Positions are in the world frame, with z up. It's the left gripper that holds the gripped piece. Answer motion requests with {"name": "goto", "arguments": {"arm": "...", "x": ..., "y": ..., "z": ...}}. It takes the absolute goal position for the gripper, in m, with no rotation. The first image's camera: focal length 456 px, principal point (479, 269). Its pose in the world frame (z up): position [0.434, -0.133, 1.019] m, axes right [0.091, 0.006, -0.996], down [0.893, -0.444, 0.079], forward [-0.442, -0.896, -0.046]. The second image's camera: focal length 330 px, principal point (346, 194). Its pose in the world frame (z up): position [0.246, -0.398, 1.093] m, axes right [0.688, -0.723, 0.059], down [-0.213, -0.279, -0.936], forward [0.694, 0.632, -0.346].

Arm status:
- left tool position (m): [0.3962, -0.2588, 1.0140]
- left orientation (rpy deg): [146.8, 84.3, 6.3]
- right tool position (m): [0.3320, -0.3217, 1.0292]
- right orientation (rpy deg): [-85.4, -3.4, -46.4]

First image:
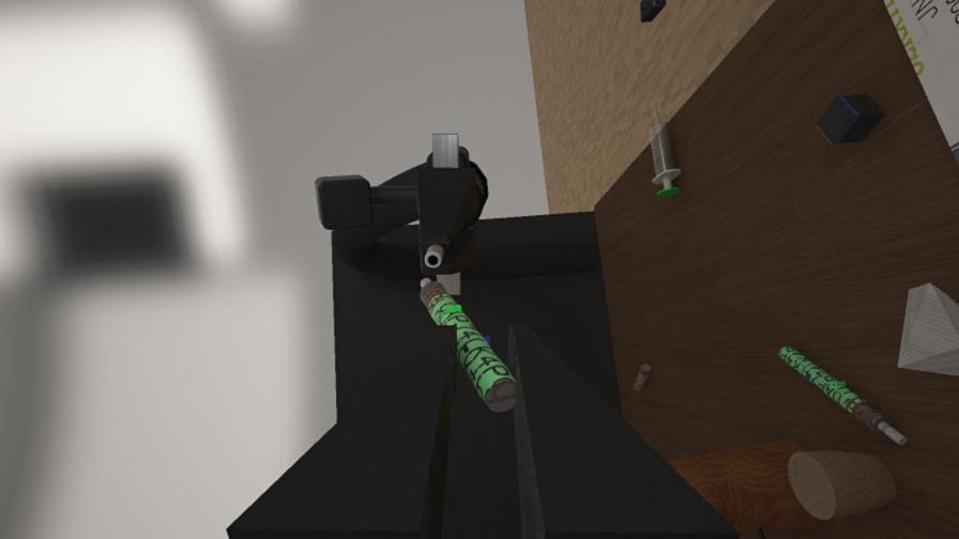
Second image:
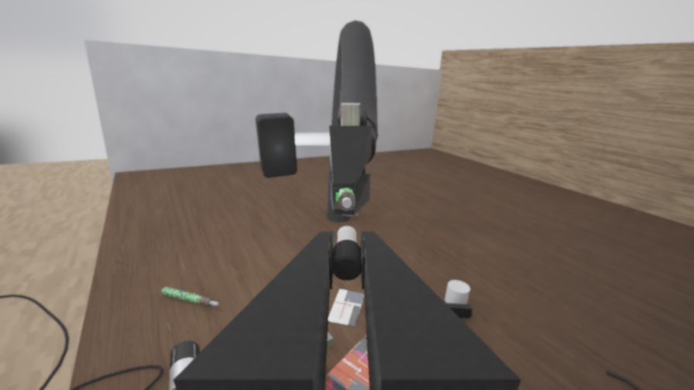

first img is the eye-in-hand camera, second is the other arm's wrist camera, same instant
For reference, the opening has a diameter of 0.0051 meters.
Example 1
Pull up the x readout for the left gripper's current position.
0.3962
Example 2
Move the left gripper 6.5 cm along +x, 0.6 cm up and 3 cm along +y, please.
{"name": "goto", "arguments": {"arm": "left", "x": 0.4612, "y": -0.2288, "z": 1.0200}}
